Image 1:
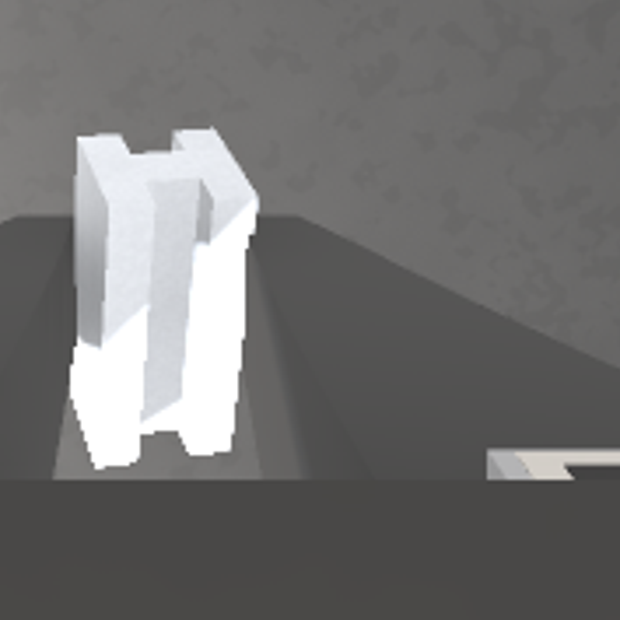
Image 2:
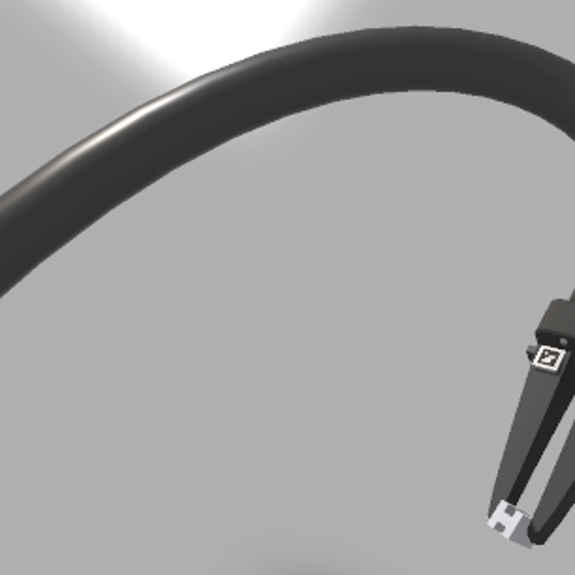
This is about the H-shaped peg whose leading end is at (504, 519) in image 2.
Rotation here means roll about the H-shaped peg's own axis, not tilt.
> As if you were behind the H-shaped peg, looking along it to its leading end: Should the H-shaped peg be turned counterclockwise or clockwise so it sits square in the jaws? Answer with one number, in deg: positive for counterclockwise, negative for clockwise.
-14.6
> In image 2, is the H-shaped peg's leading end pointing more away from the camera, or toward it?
Toward
